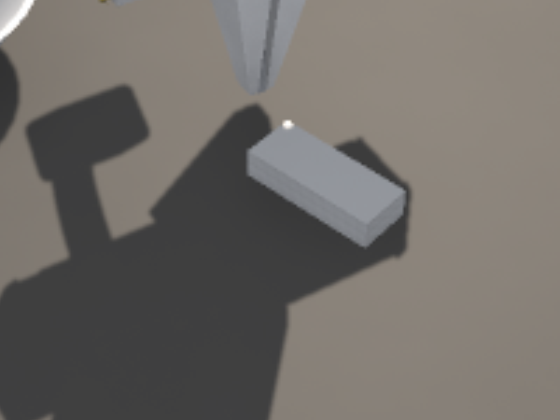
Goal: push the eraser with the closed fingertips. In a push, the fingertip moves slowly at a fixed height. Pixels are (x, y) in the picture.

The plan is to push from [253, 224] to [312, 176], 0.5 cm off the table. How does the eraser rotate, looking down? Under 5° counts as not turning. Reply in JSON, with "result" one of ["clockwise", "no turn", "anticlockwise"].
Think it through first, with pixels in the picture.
In the picture, it goes mostly right.
The center of mass is at [324, 182].
The push's line passes above the center of mass.
Pushing right, above the center of mass, turns it clockwise.
Answer: {"result": "clockwise"}
